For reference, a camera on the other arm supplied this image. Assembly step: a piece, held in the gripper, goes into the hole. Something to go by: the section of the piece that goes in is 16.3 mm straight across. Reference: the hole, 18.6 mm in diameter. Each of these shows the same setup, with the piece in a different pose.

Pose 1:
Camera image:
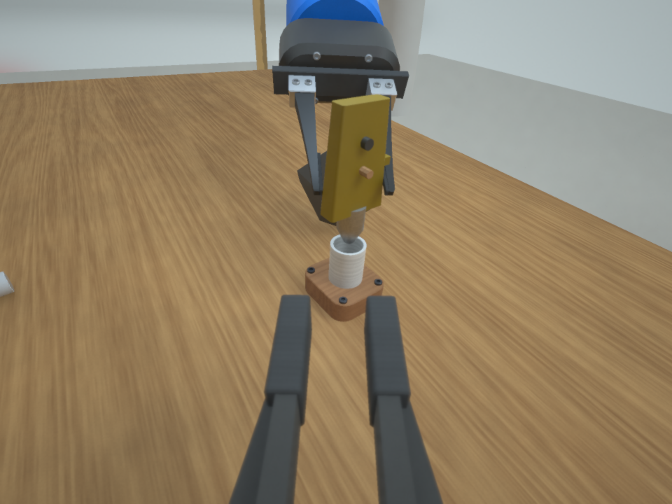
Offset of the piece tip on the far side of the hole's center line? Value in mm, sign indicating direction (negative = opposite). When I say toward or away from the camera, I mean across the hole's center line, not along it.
0.0
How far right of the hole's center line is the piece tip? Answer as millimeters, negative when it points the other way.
0.0

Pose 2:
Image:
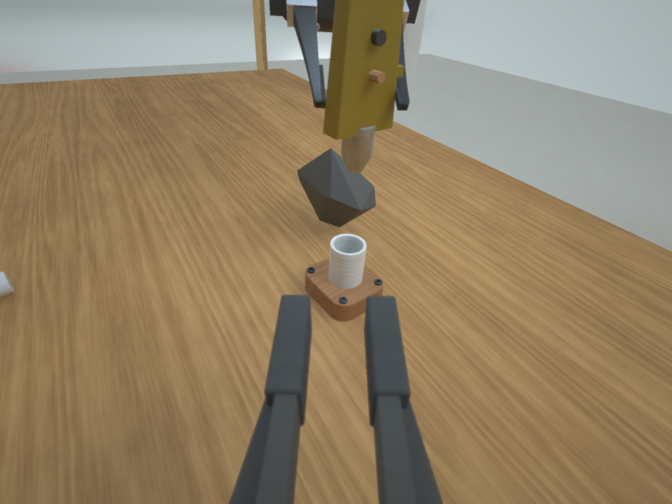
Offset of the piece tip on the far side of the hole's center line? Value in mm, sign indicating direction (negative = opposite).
-0.5
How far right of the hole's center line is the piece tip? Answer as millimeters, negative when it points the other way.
-0.1

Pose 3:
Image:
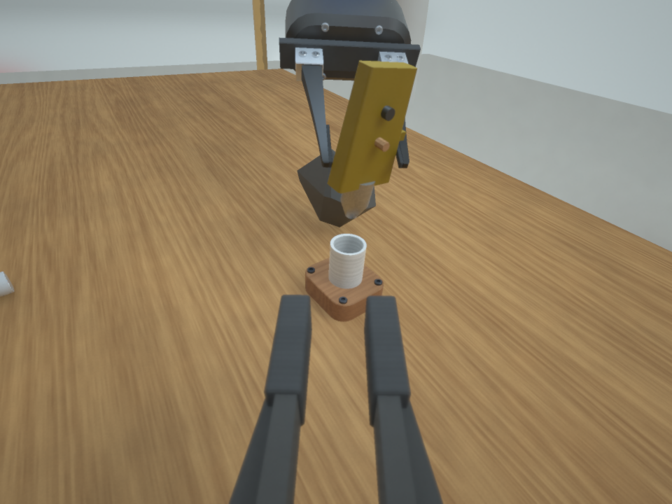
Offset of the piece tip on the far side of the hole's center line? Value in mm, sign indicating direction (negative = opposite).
2.1
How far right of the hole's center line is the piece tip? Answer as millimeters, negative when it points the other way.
-0.1

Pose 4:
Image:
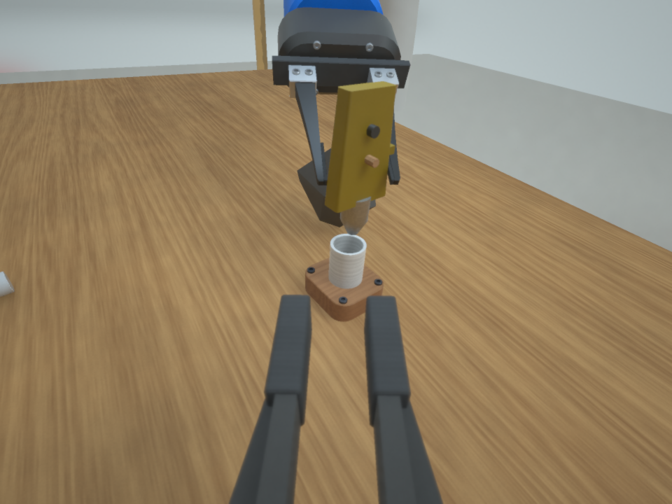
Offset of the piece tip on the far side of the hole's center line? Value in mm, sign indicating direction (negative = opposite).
0.5
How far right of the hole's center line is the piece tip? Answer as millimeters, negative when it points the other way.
1.7

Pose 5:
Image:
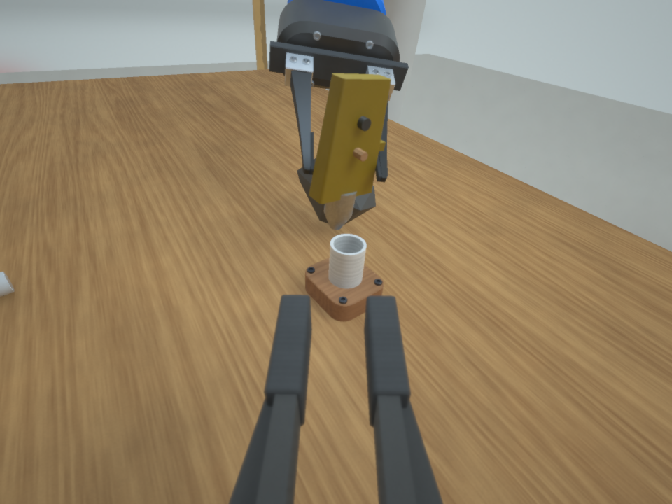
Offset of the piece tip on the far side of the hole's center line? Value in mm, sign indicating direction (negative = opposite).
-1.8
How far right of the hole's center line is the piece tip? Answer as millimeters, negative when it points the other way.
-8.7

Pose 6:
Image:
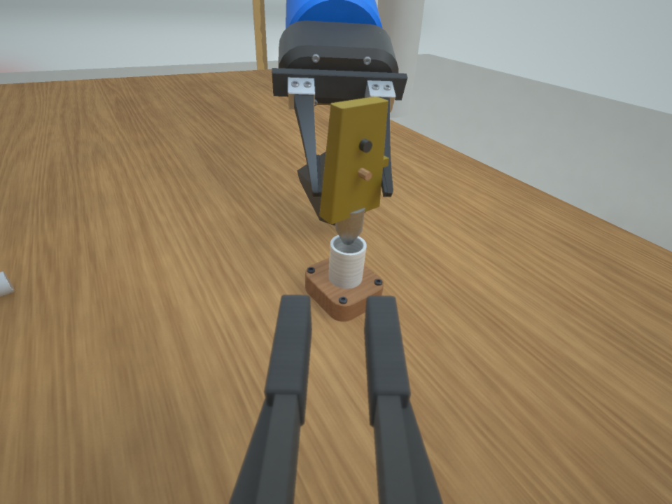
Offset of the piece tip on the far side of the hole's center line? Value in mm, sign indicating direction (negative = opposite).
0.8
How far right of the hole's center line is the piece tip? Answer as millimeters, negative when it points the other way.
-0.6

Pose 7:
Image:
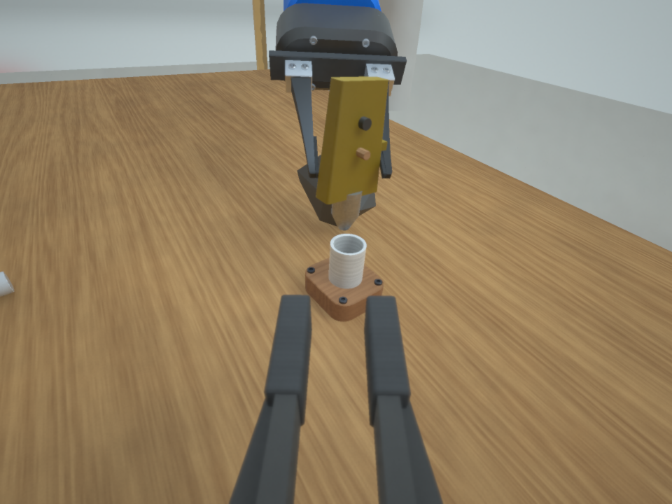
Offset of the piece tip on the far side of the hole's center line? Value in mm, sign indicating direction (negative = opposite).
1.6
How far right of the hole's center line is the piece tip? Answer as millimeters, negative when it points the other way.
-3.9
